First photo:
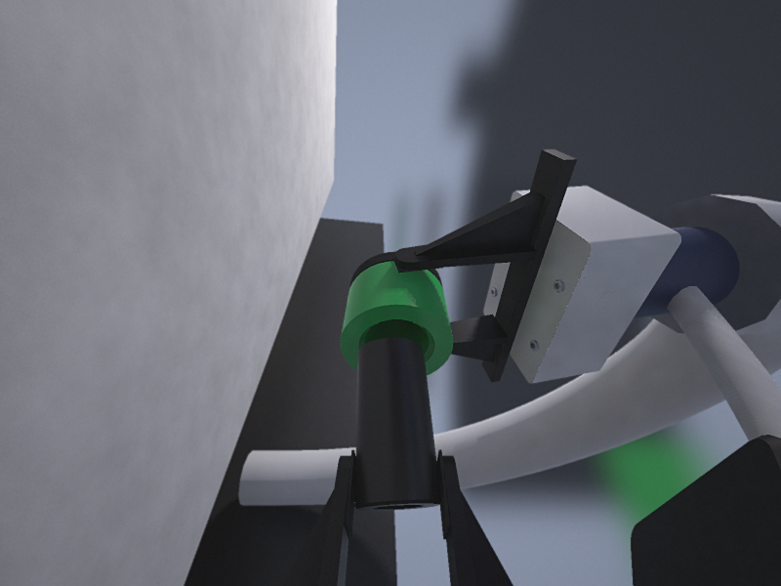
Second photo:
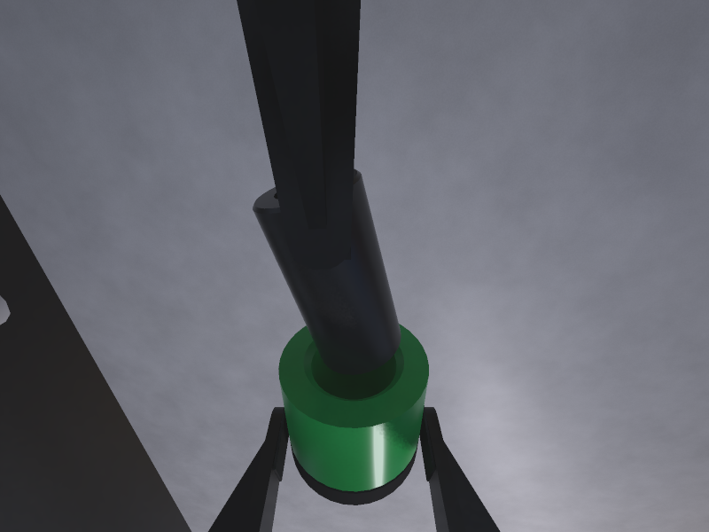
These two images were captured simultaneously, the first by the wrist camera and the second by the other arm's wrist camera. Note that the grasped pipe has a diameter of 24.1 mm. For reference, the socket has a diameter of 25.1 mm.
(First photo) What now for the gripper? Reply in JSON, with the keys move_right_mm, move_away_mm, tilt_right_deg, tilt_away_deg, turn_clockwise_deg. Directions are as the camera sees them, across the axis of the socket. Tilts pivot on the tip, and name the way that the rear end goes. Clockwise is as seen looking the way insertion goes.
{"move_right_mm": 2.2, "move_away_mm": 1.8, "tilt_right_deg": -3, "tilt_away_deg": -15, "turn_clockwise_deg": 0}

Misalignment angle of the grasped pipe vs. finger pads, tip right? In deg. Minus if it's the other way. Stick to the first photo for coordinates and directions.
-3
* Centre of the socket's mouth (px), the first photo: x=396, y=347
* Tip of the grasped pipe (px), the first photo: x=390, y=353
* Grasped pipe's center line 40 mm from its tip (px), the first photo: x=396, y=480
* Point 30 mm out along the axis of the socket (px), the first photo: x=397, y=421
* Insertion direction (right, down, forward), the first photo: [0.01, -0.61, 0.79]
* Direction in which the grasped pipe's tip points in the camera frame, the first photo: [-0.04, -0.79, 0.61]
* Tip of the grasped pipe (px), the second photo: x=359, y=339
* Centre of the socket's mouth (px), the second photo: x=353, y=357
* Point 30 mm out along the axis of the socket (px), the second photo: x=353, y=266
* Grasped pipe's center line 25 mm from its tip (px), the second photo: x=334, y=268
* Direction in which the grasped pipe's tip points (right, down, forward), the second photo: [0.26, 0.83, 0.49]
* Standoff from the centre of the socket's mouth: 4.8 mm
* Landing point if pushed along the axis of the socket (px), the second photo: x=359, y=351
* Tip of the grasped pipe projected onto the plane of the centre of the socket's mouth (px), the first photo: x=390, y=343

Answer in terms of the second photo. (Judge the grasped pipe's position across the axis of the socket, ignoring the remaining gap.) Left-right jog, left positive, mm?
1.8 mm

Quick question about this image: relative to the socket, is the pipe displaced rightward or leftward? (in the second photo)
It's displaced rightward.
